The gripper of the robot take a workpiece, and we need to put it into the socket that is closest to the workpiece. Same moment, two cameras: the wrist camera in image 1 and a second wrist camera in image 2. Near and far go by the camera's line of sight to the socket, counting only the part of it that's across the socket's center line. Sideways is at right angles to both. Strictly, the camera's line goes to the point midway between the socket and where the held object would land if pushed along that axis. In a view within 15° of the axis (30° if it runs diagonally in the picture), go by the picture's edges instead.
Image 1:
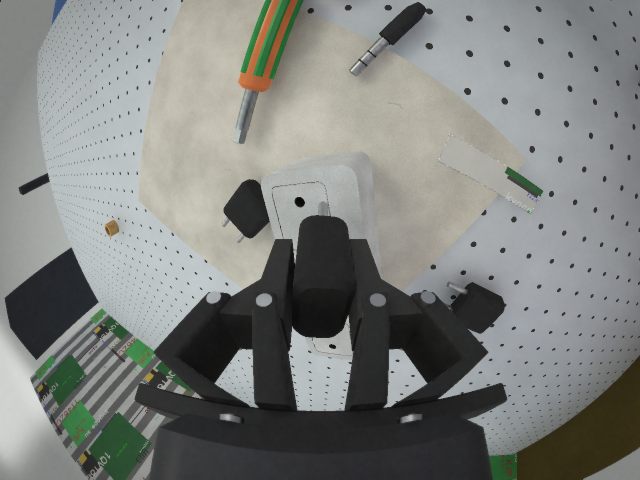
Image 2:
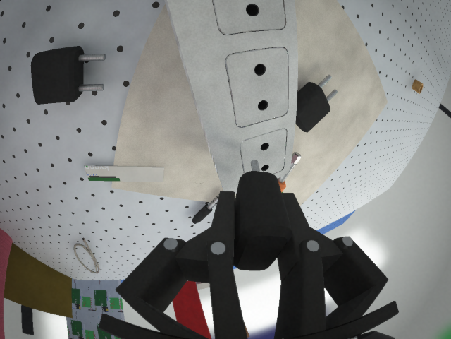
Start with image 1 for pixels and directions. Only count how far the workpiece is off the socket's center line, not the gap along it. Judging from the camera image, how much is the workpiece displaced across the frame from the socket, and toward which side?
7.6 mm toward the right

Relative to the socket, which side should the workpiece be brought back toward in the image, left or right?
Left

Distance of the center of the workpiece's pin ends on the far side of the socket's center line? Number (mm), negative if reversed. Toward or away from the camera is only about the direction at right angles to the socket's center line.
-10.9

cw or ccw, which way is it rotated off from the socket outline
cw

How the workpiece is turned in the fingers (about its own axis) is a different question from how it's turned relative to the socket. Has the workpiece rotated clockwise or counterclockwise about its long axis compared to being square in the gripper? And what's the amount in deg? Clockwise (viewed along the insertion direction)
6 degrees clockwise

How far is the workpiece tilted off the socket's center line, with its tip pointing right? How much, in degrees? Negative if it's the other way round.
-21

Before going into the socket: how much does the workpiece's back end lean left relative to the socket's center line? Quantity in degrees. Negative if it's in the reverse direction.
-21
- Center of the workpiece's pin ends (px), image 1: (320, 221)
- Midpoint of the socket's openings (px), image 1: (303, 219)
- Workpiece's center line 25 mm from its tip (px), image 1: (320, 258)
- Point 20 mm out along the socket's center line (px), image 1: (286, 236)
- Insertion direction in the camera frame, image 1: [0.32, -0.47, 0.82]
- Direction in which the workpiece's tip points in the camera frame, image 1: [0.00, -0.64, 0.77]
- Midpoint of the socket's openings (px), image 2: (265, 158)
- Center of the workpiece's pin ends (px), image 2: (251, 175)
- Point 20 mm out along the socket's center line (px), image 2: (279, 180)
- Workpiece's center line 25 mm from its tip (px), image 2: (254, 205)
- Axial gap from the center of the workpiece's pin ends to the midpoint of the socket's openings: 8.4 mm
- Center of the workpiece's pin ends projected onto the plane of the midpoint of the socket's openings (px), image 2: (246, 166)
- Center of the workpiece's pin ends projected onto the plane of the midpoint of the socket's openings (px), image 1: (326, 215)
